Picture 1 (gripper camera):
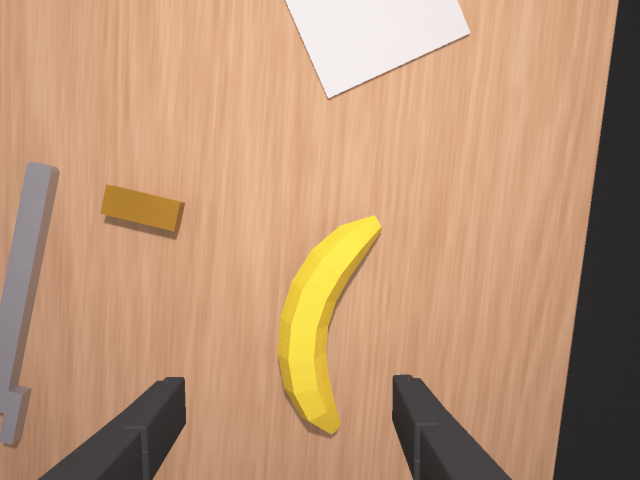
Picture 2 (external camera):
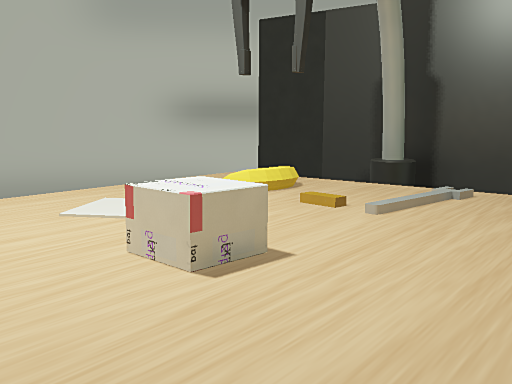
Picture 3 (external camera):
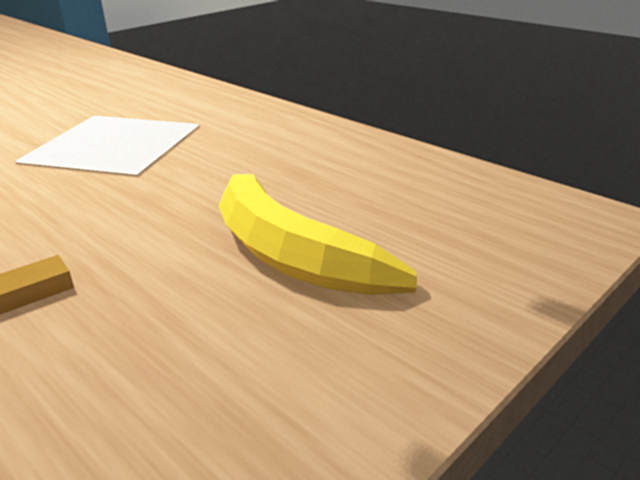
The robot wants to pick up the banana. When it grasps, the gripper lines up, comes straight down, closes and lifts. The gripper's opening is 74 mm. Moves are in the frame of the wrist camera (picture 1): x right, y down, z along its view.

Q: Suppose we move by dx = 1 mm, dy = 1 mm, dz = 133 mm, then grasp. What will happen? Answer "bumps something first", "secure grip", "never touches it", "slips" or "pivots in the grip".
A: slips

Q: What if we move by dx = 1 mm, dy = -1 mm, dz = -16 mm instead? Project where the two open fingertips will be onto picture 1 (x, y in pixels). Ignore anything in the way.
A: (172, 417) and (403, 415)

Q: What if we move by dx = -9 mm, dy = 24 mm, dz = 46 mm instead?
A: (197, 413) and (354, 411)

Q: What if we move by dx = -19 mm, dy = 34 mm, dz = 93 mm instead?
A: (204, 396) and (331, 395)
